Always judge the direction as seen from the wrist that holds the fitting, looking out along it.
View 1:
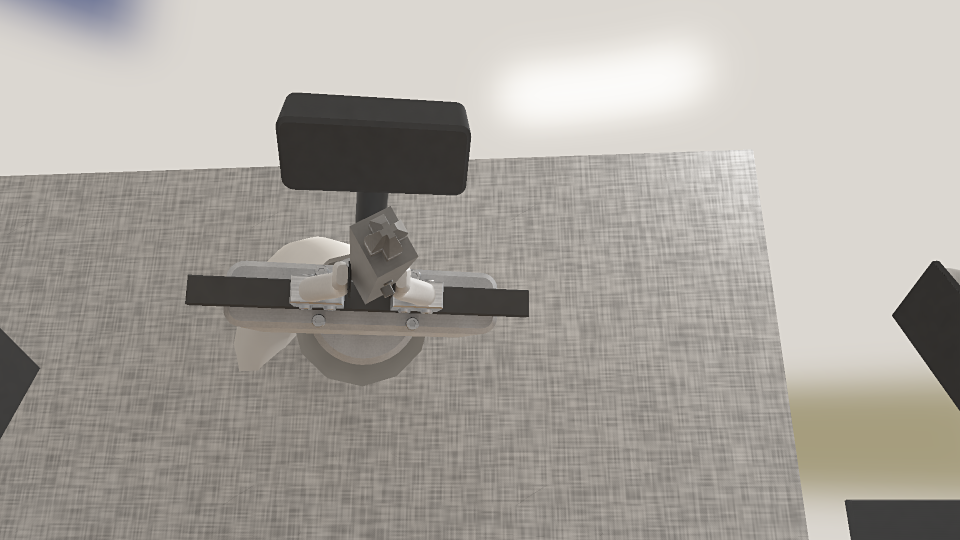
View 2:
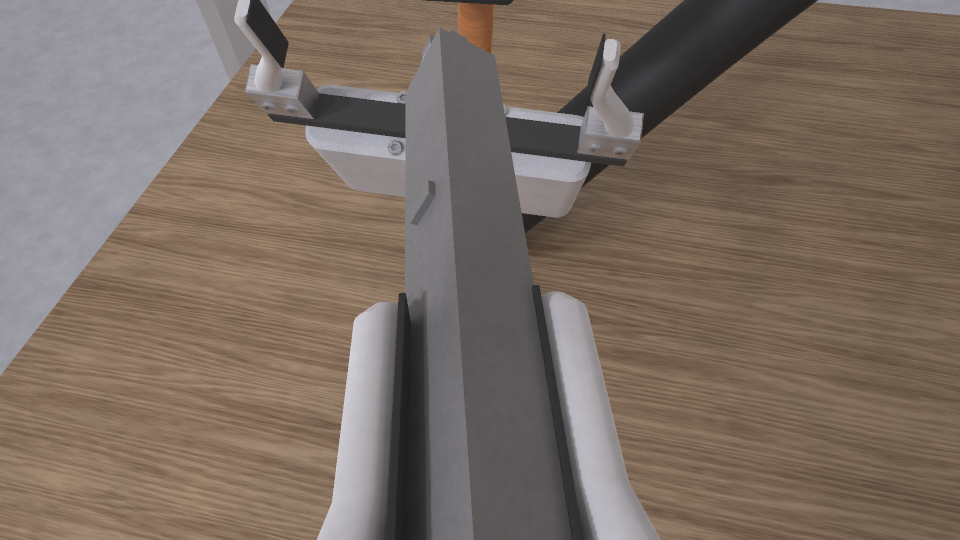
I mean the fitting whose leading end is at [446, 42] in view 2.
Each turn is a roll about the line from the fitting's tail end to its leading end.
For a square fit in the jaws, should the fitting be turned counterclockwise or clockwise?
Counterclockwise
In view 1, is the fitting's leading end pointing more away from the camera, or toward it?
Toward
